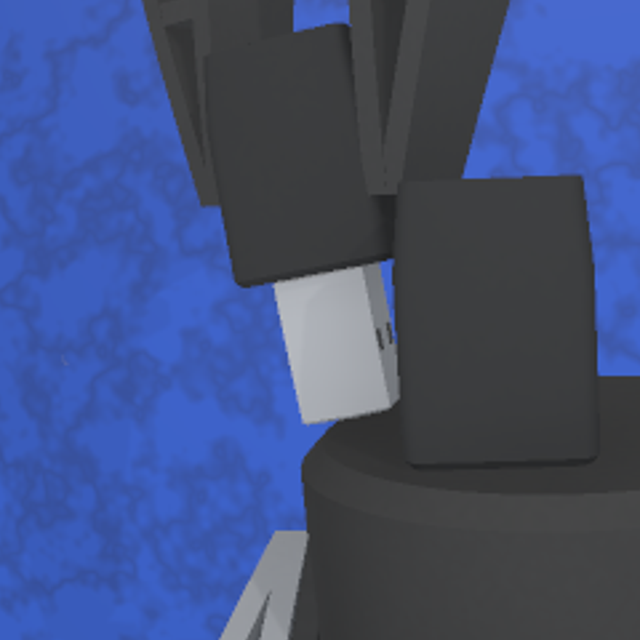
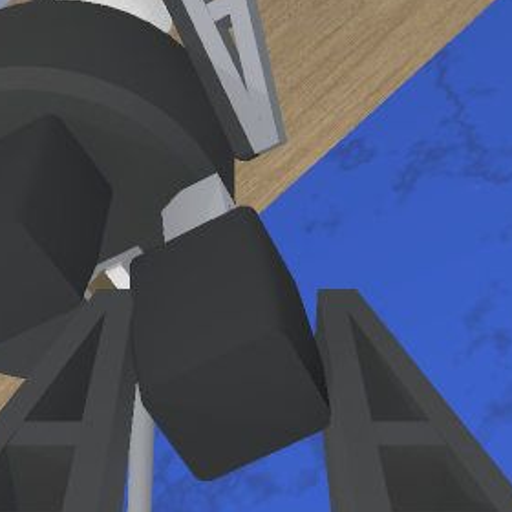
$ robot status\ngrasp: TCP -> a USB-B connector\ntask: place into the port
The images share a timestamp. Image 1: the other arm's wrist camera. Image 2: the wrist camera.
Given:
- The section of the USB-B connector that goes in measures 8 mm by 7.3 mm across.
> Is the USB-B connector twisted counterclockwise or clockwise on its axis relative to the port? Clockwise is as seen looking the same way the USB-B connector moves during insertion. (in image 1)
Clockwise
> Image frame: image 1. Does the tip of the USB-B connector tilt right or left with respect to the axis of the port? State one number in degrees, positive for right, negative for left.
8
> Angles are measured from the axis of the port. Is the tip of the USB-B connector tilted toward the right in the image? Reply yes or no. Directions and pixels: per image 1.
yes
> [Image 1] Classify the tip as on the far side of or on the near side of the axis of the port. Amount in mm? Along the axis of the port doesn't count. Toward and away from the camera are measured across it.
3.5 mm to the near side
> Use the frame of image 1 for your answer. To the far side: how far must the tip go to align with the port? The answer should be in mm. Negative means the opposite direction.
3.5
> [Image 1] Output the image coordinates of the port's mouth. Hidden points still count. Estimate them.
[518, 399]
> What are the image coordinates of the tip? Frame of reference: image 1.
[357, 408]
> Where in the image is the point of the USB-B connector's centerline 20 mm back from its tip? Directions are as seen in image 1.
[311, 174]
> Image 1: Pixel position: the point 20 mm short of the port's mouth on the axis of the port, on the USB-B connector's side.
[508, 172]
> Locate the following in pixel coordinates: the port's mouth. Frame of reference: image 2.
[127, 292]
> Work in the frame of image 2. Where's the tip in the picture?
[203, 215]
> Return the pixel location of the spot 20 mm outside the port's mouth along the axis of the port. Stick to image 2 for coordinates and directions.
[106, 423]
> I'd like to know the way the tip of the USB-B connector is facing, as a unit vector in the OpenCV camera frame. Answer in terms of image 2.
[-0.11, -0.43, 0.90]
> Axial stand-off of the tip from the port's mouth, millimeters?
0.7 mm
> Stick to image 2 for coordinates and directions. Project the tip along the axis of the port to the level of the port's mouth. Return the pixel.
[203, 211]
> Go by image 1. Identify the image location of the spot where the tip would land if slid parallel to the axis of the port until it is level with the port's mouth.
[358, 416]
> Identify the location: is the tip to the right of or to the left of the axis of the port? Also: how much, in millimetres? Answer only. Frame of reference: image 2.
7.6 mm right
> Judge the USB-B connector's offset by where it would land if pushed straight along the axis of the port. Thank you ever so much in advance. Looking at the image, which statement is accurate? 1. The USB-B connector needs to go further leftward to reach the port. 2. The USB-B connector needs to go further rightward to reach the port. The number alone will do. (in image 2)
1
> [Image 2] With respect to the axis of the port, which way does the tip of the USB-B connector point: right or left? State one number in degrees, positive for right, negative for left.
-6
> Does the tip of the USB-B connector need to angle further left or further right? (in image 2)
Further right
